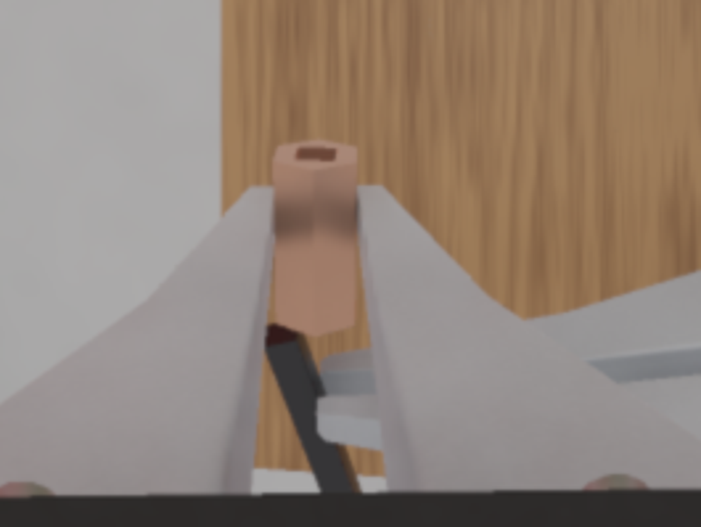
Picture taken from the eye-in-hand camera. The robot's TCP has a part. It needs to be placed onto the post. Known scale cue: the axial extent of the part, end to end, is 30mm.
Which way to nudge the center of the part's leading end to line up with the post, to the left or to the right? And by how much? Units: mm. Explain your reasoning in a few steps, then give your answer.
Leading end at (316, 314), post at (281, 332)
Gap along the axis ≈ 2.3 mm
Pushed straight on, it lands at (320, 324)
Its miss has a component of 39.7 px to the right
Scale that way ≈ 5.67 px/mm
Offset = 39.7 / 5.67 = 7.0 mm
Answer: Left, 7.0 mm
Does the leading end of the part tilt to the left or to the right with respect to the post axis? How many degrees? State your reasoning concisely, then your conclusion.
Leading end at (316, 314)
20 mm back along its center line: (316, 208)
If it were straight, that would be at (282, 219)
The difference has a component of 35.4 px to the right
At about 5.98 px/mm, that's 35.4 / 5.98 = 5.9 mm
Its back end leans asin(5.9 / 20) = 17° that way, so its leading end points to the left
Answer: Left, 17°
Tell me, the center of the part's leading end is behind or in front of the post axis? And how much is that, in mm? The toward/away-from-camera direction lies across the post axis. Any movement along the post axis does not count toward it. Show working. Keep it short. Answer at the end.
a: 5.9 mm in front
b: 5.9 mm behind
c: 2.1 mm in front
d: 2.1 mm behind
Leading end at (316, 314), post at (281, 332)
Gap along the axis ≈ 2.3 mm
Pushed straight on, it lands at (320, 324)
Its miss has a component of 7.1 px toward the viewer
Scale that way ≈ 3.36 px/mm
Offset = 7.1 / 3.36 = 2.1 mm
Answer: c
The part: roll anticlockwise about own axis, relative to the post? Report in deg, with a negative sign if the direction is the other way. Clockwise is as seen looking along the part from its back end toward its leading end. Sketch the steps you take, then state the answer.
Across its leading end, its midline runs from (278, 313) to (355, 315)
Matched to the post, that would run from (278, 312) to (355, 315)
So it's rolled about 1° anticlockwise
Answer: 1
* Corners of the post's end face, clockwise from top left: (266, 324), (299, 318), (296, 340), (262, 347)
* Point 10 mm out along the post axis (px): (263, 287)
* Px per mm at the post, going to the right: 5.7
